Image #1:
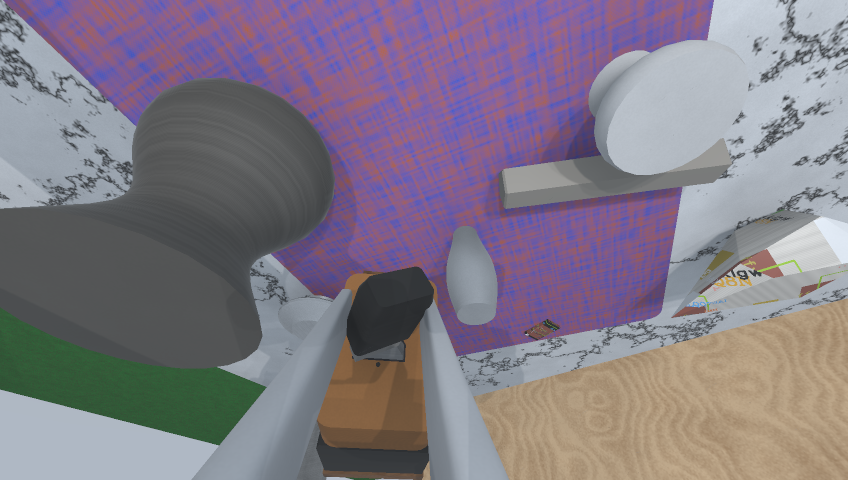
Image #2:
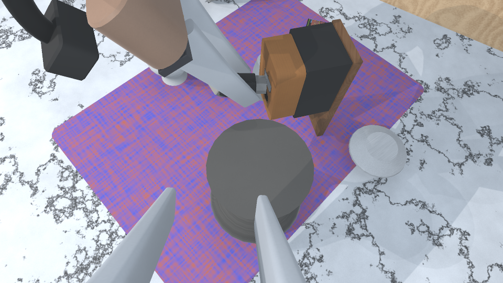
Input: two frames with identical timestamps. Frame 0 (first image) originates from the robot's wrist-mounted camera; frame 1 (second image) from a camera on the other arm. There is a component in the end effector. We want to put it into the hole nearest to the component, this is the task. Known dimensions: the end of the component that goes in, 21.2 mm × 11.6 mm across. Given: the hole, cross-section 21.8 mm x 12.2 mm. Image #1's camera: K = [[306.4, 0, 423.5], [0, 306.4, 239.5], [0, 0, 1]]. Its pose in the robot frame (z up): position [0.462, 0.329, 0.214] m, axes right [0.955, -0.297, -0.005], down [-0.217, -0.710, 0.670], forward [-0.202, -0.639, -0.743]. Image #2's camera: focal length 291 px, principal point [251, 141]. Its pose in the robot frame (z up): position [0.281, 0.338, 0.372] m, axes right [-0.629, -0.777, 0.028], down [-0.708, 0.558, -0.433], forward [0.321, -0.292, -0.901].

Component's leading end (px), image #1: [372, 342]
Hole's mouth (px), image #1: [380, 345]
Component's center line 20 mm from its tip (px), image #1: [384, 319]
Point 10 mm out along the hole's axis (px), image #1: [381, 334]
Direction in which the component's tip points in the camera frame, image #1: [-0.35, 0.68, 0.64]
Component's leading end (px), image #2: [265, 85]
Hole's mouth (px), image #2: [267, 81]
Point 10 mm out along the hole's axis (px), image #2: [257, 83]
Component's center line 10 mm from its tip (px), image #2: [255, 85]
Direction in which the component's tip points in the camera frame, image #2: [1.00, 0.00, 0.05]
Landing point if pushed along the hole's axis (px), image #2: [268, 84]
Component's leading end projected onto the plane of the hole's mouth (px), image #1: [372, 345]

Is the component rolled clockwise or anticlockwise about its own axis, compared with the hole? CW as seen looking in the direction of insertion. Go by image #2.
Anticlockwise

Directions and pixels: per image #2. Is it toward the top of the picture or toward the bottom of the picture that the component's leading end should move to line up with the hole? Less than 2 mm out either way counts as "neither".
Up

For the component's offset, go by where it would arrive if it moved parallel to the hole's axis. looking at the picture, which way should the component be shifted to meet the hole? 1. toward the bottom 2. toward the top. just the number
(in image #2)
2

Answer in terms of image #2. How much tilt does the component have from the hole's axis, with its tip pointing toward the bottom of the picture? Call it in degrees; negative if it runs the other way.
11

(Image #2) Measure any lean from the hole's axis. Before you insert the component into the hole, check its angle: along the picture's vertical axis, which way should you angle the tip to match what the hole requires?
Up

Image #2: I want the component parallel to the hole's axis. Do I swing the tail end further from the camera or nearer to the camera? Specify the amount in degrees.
Nearer, 7°

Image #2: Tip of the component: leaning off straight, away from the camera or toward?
Toward

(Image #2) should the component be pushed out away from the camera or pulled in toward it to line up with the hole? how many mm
pushed out away from the camera, 2 mm
